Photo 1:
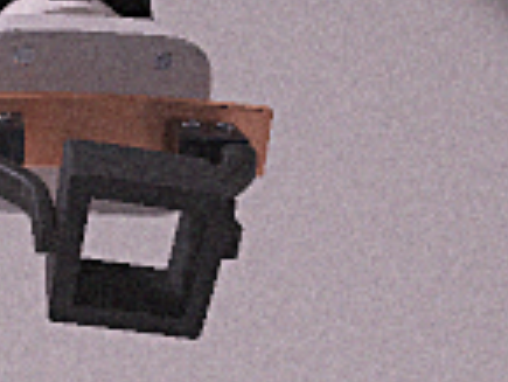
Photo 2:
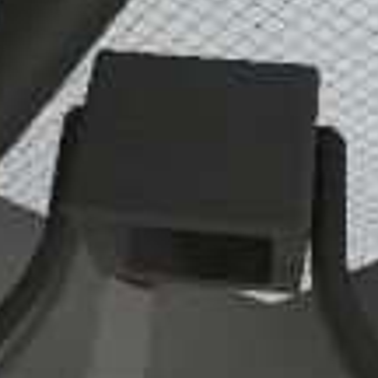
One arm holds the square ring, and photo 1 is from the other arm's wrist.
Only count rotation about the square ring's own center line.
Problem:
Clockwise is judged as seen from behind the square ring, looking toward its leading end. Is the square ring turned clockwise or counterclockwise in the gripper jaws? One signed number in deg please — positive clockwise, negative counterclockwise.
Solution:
-6
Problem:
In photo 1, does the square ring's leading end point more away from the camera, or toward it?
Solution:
Toward
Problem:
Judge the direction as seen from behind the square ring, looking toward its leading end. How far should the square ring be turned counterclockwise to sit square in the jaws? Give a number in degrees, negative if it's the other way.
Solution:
-6
